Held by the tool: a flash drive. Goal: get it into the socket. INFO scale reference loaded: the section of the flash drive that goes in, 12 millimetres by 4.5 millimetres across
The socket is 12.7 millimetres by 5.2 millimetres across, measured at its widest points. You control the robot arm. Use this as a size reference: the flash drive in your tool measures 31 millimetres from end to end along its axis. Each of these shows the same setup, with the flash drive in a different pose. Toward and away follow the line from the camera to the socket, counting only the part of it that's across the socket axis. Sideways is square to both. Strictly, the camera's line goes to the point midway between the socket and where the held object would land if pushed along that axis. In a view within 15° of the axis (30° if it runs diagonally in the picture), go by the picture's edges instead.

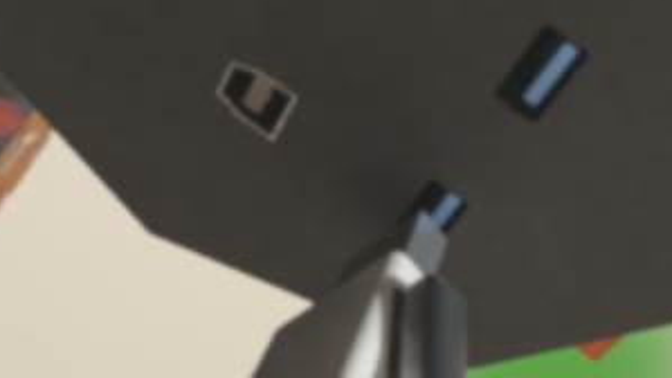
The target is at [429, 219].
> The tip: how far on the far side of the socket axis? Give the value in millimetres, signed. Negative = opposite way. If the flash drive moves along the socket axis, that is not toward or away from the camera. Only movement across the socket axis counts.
3

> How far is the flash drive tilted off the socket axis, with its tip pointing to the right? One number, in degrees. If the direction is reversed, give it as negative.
-3.8

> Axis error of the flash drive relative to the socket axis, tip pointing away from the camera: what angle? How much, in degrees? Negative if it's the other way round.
19.0

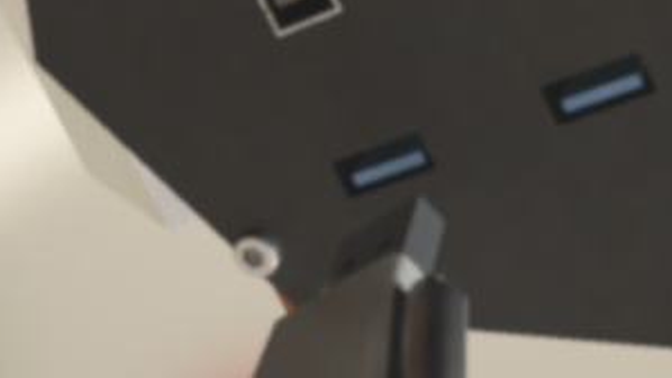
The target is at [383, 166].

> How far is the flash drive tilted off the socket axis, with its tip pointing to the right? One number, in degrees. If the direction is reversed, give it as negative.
-6.0

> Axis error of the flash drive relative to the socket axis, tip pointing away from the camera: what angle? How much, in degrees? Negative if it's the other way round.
-5.4

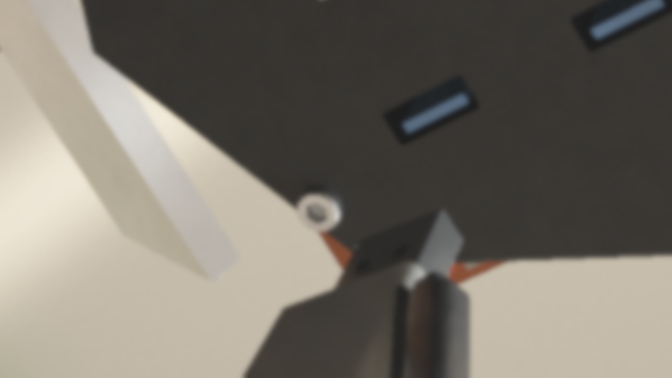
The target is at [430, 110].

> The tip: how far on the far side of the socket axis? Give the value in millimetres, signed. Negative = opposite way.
2

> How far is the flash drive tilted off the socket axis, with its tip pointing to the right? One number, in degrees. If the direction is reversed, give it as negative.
2.8

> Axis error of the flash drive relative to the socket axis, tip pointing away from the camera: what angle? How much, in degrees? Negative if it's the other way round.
-6.5

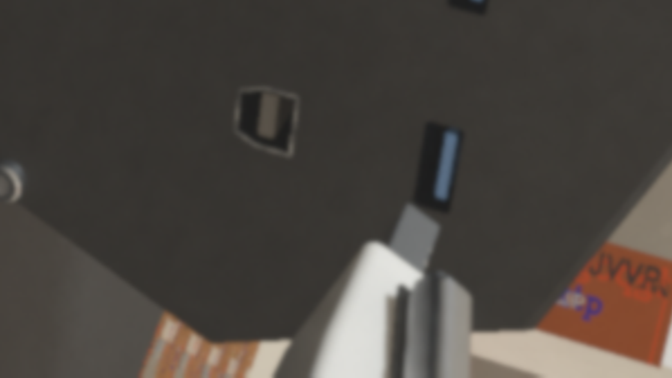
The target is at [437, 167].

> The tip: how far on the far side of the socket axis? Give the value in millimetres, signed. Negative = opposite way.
-3

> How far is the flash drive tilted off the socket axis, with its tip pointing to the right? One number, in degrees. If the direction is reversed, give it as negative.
-0.8

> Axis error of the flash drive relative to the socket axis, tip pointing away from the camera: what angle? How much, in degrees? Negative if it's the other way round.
2.0

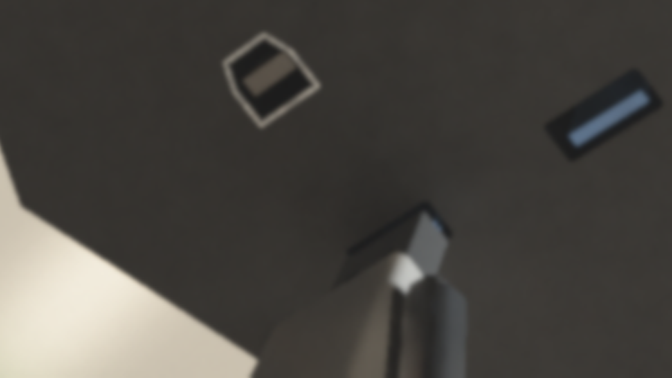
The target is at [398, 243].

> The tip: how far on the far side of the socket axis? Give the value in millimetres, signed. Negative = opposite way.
0

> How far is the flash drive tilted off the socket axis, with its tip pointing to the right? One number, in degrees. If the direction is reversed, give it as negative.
0.0

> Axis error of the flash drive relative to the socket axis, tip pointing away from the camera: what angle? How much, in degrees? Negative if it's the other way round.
0.0

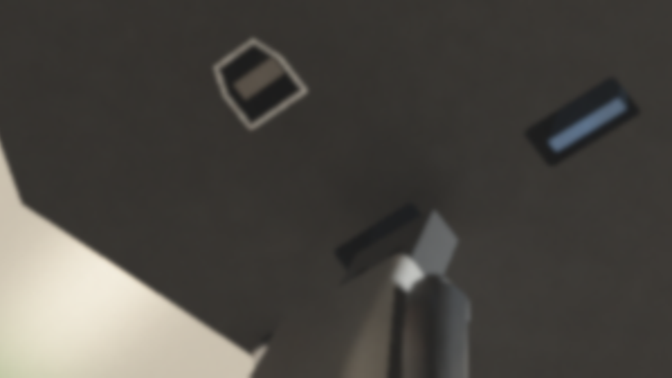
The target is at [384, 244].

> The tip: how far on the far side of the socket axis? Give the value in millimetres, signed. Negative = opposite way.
-4

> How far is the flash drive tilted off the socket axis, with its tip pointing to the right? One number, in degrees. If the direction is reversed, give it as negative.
2.0

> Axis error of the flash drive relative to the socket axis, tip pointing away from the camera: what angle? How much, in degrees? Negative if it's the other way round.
-2.4

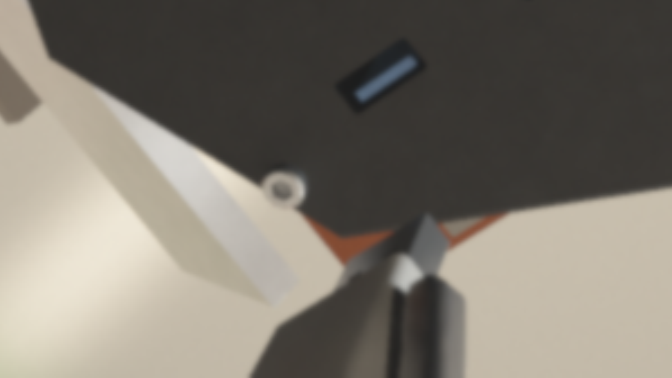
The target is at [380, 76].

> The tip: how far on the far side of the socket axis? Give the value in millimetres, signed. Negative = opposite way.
5

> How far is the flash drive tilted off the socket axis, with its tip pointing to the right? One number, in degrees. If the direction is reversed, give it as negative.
2.1

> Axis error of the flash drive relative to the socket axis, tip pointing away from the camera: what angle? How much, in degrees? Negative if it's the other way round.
0.3

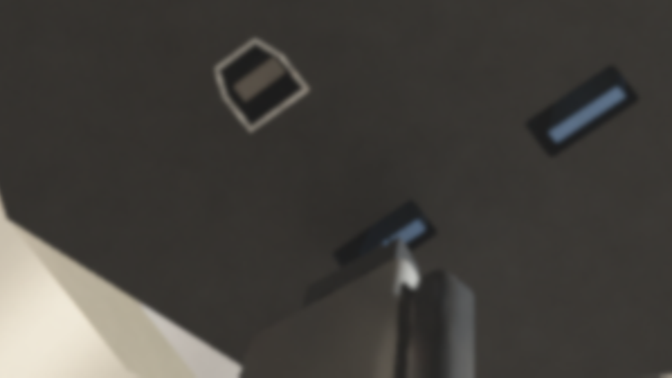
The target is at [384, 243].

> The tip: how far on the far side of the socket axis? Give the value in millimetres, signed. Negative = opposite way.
1

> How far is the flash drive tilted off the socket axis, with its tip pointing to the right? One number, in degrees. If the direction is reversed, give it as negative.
-4.6

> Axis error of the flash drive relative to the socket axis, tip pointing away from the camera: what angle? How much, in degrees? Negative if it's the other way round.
9.4
